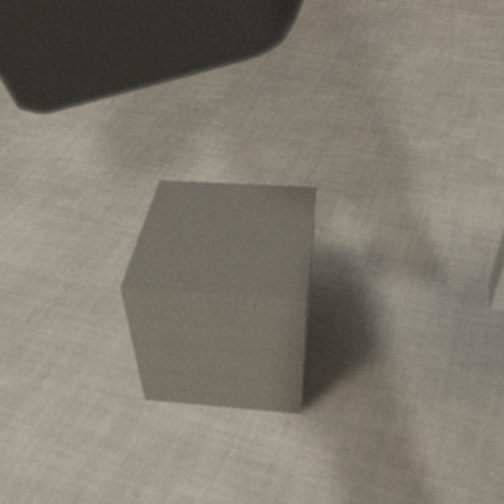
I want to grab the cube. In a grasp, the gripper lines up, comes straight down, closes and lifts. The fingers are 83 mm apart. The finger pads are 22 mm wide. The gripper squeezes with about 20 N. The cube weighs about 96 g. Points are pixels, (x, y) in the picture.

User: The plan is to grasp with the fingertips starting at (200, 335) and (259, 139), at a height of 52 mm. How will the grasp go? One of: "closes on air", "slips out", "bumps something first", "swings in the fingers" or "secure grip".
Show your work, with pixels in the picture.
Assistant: Way in: clear.
Between the pads: nothing. They close 5 mm short of it.
Answer: closes on air
